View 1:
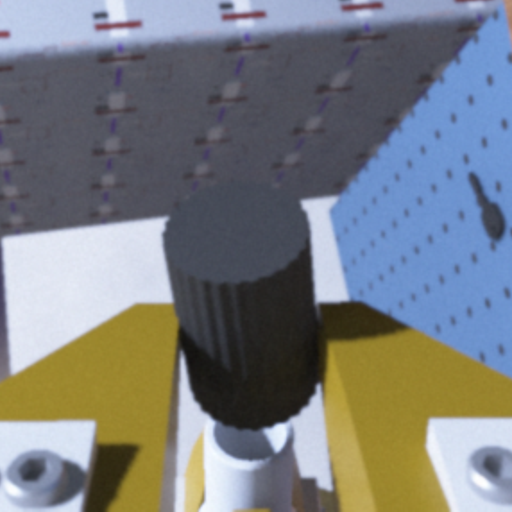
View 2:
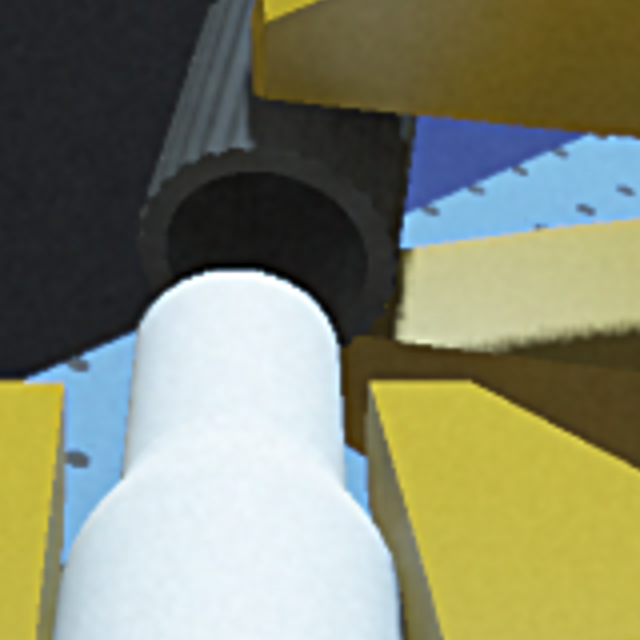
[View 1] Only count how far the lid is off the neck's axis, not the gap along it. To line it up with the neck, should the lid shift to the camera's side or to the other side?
the other side
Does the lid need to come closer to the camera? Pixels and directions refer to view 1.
No.
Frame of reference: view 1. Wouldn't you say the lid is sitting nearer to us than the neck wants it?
Yes
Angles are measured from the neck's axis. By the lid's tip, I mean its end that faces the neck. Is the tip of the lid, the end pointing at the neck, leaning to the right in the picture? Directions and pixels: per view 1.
Yes
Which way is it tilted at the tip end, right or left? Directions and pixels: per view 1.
right
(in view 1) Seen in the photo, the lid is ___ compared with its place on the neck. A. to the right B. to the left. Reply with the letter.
A
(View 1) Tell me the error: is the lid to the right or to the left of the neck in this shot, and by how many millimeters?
To the right, 0.6 millimeters
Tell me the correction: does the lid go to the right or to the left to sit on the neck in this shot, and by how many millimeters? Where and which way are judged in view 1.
To the left, 0.6 millimeters
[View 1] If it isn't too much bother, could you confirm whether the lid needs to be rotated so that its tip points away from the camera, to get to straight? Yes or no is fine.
No
